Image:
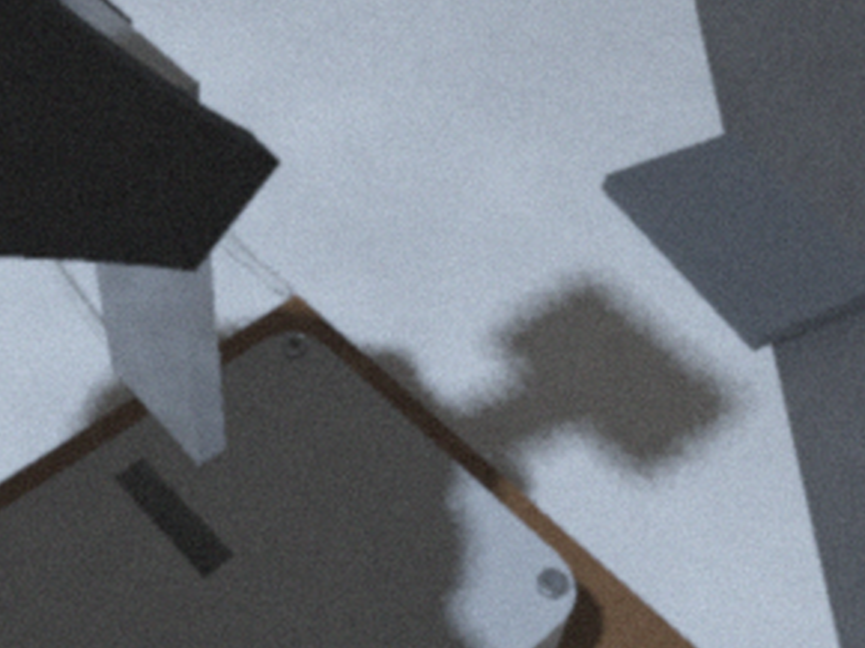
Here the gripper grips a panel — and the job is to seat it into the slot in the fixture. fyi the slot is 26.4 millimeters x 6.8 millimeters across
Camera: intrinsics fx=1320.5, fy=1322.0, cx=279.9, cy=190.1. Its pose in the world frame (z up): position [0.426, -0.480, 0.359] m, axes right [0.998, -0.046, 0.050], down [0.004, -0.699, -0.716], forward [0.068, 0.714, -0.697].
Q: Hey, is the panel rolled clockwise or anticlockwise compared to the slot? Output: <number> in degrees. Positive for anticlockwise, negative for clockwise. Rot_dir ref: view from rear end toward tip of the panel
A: -3.1
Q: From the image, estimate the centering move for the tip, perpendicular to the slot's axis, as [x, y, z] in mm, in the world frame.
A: [0.7, 1.8, 0.0]
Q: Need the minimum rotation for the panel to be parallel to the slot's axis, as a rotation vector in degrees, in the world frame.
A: [1, 4, 0]
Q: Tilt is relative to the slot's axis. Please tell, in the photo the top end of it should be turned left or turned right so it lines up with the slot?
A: right
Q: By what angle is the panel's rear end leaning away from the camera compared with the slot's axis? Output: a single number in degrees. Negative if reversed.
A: 0.7
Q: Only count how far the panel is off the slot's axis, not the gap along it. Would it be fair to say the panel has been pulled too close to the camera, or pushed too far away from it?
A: pulled
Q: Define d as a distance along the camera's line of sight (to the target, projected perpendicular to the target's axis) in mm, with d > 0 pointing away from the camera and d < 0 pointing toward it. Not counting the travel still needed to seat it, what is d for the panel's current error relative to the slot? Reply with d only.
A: -1.8
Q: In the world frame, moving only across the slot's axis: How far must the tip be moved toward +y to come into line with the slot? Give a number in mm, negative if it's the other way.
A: 1.8
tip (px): [166, 407]
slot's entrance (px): [172, 514]
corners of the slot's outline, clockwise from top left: [112, 476], [143, 456], [235, 555], [204, 577]
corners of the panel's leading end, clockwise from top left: [111, 367], [136, 352], [225, 449], [199, 466]
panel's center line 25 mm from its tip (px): [154, 302]
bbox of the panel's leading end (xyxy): [111, 352, 225, 466]
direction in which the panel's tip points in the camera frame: [0.01, 0.72, 0.69]
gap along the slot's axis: 34.3 mm
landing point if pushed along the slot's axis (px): [168, 523]
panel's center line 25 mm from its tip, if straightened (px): [165, 303]
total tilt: 3.7°
